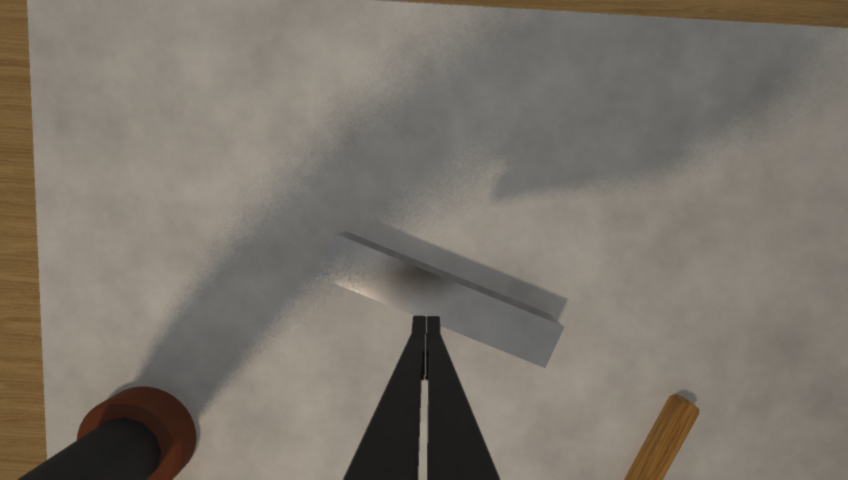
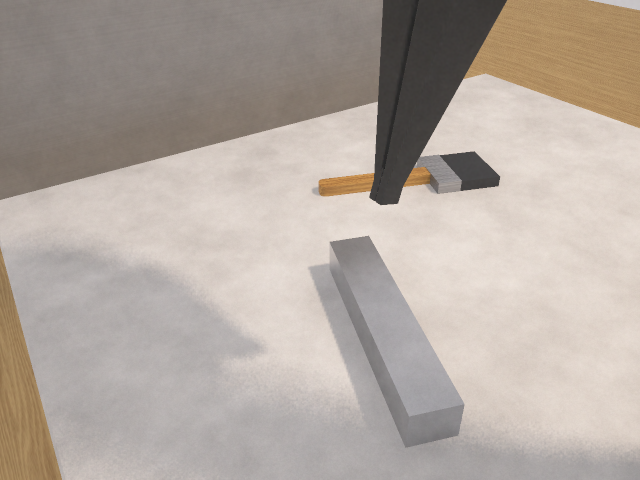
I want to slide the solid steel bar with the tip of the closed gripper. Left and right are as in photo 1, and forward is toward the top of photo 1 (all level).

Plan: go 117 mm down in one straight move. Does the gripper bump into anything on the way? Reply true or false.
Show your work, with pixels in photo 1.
Path of the gripper's tip: (426, 329) to (427, 275)
Height above the table: 133 mm to 16 mm
After 102 mm, a finger hits the solid steel bar at (433, 287).
Answer: true
